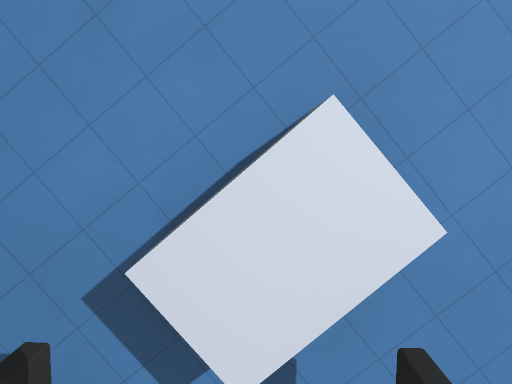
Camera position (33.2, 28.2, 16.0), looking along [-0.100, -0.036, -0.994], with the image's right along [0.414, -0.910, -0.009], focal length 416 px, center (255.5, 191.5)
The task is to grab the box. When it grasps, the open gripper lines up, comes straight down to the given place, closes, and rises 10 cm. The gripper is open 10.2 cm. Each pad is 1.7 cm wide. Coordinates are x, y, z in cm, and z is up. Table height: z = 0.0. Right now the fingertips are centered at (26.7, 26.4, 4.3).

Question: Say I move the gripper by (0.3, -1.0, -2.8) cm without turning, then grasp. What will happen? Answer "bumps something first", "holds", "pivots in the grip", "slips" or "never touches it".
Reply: slips

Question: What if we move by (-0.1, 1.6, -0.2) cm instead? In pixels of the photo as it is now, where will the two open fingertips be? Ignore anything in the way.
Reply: (5, 351) and (345, 356)

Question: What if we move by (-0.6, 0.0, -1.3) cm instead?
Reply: (65, 367) and (374, 372)
